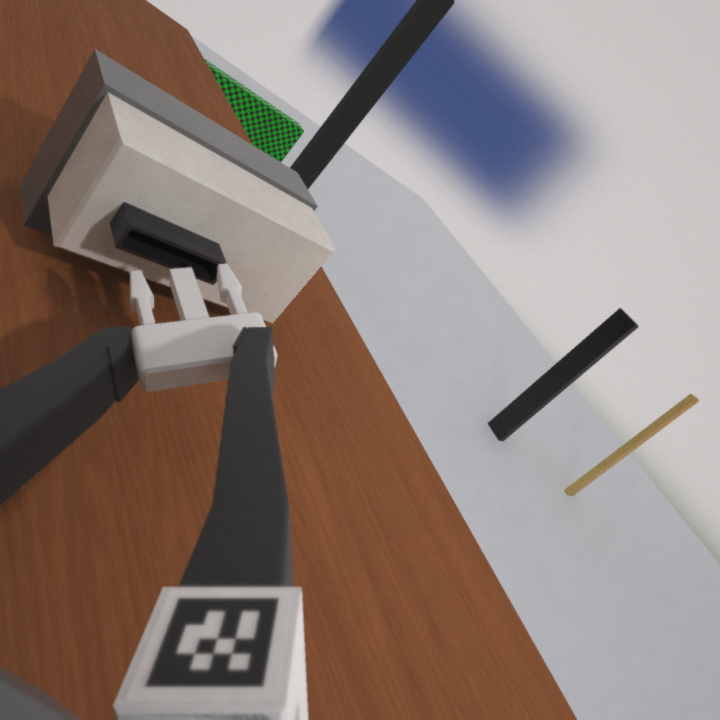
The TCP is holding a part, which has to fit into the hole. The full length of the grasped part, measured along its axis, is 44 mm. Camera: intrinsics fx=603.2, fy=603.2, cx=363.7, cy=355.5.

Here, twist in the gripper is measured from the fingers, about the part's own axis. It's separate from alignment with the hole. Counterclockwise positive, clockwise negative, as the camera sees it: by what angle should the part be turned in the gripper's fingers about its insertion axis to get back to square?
14°
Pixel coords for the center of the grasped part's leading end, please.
[180, 275]
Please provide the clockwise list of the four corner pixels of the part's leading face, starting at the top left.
[129, 271], [228, 263], [226, 278], [130, 287]
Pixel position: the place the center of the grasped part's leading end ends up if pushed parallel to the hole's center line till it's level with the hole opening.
[174, 256]
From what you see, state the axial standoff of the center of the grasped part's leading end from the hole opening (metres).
0.0101
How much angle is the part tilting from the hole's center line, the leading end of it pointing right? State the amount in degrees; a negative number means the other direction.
0
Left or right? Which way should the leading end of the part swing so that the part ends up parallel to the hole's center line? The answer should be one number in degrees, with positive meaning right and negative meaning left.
0
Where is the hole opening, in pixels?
[174, 257]
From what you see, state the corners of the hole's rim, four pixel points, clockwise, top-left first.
[131, 228], [223, 267], [212, 281], [120, 245]
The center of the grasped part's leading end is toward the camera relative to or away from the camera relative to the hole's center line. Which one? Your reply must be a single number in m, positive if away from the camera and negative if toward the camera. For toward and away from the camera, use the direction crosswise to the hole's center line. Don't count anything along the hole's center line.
-0.0002
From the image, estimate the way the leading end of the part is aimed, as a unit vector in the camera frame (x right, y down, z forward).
[-0.39, -0.71, 0.58]
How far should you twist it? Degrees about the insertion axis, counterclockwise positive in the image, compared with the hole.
-31
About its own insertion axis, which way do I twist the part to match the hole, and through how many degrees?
Clockwise, through 31 degrees.
